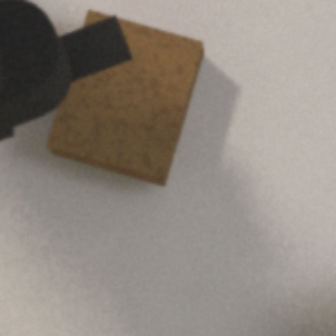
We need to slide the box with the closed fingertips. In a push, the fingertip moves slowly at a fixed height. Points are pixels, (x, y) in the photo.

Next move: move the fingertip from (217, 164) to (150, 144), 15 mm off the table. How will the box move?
It slides, and turns clockwise by about 20° (seen from above).

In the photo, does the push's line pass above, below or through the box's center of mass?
Below it

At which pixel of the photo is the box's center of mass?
(126, 99)

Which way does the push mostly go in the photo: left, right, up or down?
left
